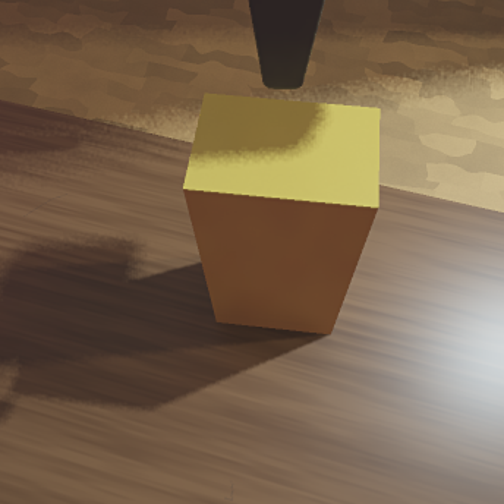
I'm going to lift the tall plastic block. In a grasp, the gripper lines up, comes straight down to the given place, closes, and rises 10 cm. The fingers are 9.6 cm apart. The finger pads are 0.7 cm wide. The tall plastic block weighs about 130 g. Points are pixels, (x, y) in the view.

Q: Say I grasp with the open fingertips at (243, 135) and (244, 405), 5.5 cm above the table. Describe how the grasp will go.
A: It's held firmly, and lifts cleanly.
